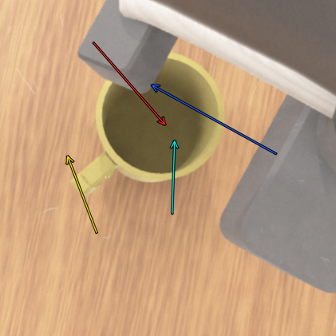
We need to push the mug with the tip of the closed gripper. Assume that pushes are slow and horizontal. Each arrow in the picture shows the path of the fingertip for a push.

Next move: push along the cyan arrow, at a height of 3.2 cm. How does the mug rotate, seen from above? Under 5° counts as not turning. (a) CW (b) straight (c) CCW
c

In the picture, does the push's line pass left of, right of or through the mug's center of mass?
Right of it

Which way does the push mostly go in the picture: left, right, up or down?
up

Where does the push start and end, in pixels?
From [172, 213] to [174, 141]
